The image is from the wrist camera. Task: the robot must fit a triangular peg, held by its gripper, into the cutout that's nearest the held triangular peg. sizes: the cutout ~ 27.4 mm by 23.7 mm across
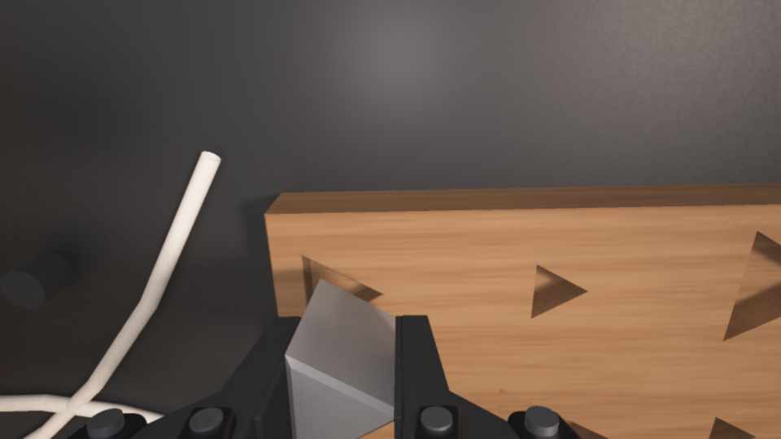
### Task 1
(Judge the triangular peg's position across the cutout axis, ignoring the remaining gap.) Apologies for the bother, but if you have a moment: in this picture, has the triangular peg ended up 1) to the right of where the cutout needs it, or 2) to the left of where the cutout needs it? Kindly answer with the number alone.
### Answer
1
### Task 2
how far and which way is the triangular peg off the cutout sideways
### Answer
7.2 mm right
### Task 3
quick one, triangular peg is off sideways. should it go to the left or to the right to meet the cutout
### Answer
to the left
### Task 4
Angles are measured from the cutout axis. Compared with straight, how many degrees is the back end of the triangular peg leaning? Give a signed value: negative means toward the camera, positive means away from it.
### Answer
-6°
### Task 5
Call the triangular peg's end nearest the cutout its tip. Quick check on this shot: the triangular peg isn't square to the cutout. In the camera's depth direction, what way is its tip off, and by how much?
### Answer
Away from the camera, 6°
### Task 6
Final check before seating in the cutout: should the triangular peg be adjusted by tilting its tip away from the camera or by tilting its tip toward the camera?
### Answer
It should be adjusted by tilting its tip 6° toward the camera.
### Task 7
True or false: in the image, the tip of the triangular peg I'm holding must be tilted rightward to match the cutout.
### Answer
False
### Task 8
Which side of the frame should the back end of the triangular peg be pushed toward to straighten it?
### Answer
Right
